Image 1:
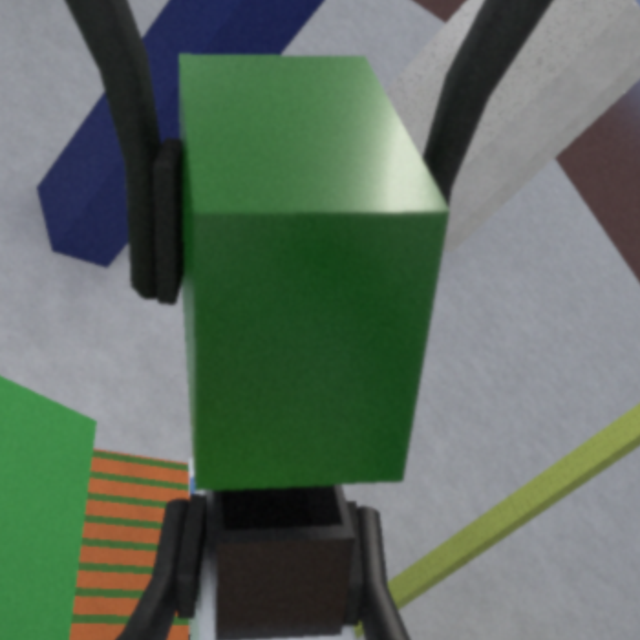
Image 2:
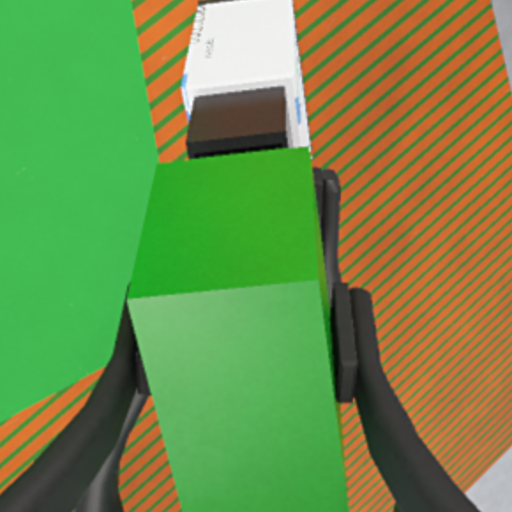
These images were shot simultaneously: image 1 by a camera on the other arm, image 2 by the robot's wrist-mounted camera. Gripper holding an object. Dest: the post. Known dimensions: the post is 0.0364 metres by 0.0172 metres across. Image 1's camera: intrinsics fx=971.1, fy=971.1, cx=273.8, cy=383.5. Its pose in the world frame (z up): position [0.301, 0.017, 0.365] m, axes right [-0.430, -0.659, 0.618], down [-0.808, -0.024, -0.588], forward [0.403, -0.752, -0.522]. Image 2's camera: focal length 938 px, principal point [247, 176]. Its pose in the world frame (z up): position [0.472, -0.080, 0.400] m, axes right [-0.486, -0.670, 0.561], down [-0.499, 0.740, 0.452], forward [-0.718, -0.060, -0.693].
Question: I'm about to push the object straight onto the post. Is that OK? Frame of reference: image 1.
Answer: Yes. It's lined up and straight, so slide it straight on.
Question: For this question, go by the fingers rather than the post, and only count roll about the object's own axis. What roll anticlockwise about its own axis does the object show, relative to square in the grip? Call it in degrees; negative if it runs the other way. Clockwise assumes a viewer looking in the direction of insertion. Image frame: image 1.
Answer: 10
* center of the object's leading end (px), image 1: [278, 375]
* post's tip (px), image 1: [270, 445]
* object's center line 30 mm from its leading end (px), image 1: [291, 160]
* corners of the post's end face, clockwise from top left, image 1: [201, 370], [313, 367], [355, 537], [217, 544]
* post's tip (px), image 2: [250, 227]
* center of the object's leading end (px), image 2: [252, 266]
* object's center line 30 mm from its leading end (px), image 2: [247, 393]
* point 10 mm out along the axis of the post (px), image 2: [249, 259]
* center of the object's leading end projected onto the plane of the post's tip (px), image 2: [253, 227]
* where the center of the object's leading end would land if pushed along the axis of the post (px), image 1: [274, 445]
